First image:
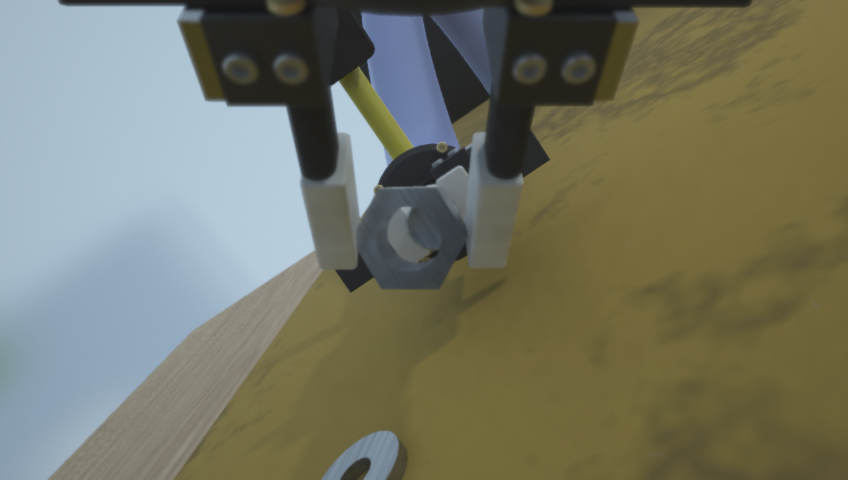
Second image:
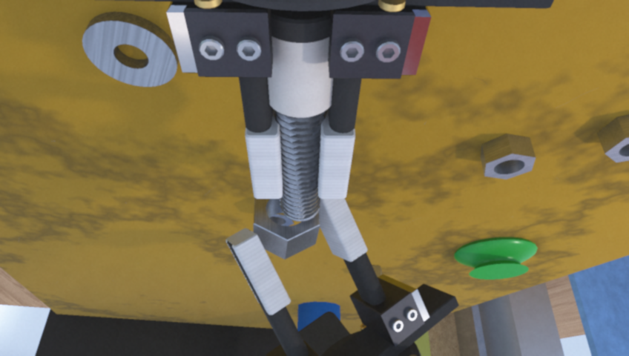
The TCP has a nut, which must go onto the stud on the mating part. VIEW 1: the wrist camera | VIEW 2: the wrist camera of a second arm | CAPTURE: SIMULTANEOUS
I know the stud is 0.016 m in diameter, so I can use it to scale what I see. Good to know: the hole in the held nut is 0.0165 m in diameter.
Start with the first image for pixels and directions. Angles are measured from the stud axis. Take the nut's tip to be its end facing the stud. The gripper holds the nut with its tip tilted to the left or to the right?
The tip is tilted to the right.
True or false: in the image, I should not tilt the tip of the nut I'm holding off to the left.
False
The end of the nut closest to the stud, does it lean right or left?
It leans right.
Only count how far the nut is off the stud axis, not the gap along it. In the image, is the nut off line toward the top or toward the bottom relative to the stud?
Toward the bottom
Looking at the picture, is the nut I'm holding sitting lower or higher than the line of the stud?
lower
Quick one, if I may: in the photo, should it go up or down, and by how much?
Up, 2.7 mm
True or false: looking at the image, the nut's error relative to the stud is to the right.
False
